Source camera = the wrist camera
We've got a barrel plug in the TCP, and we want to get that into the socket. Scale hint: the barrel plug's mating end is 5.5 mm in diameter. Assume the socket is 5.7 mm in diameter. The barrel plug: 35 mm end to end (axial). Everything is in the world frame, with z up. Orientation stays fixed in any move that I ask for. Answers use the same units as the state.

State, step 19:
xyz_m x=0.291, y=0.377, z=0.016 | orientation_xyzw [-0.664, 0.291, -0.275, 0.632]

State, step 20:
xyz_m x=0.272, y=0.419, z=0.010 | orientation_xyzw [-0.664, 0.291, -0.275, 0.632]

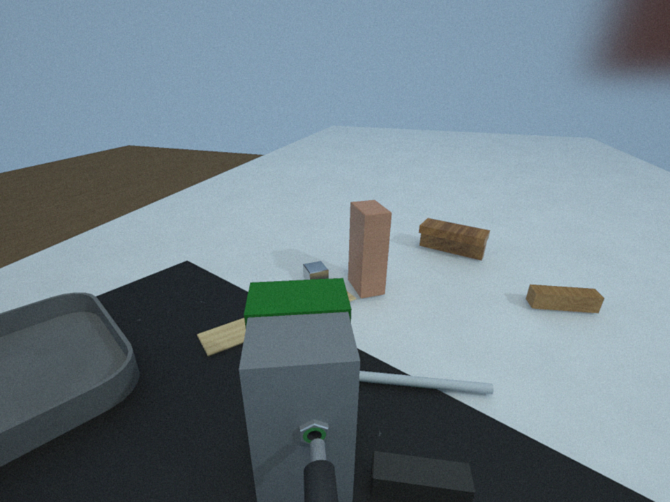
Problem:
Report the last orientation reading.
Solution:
[-0.664, 0.291, -0.275, 0.632]
